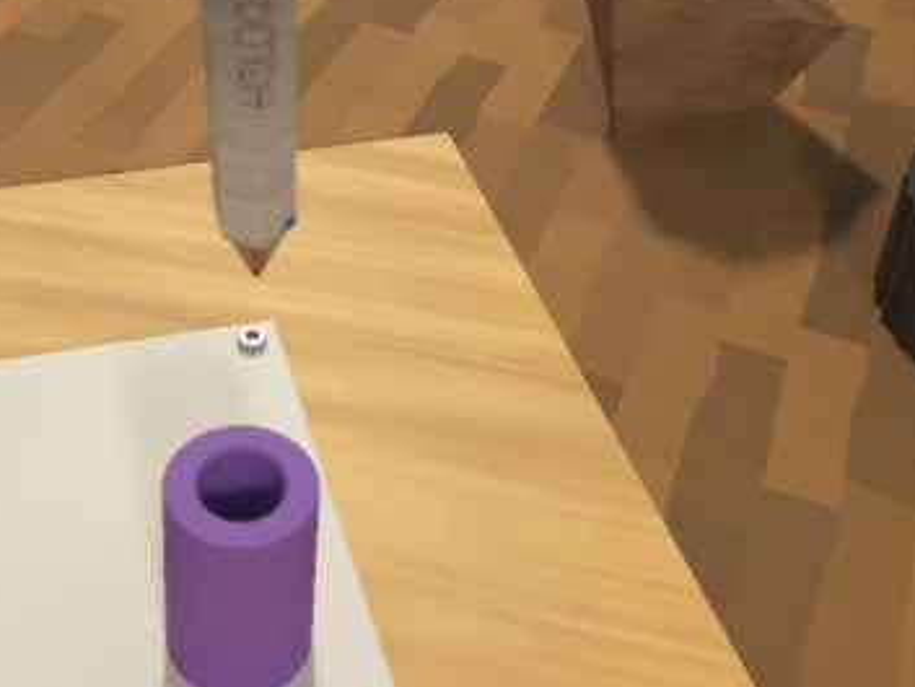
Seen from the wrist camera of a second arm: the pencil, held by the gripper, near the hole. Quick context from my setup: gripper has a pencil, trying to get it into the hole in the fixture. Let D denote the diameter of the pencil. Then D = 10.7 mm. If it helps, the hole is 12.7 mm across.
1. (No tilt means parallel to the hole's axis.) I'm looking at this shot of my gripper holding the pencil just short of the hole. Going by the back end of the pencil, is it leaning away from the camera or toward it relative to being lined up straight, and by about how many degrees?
Toward the camera, 15°

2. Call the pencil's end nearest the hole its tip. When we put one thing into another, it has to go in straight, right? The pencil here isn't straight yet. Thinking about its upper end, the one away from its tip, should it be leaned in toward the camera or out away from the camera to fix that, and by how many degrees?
Out away from the camera, 15 degrees.

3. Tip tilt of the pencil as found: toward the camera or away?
As found, the tip is tilted 15° away from the camera.

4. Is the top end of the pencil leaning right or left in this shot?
Left.

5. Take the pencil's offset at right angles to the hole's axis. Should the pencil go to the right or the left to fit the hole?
It should go to the left.
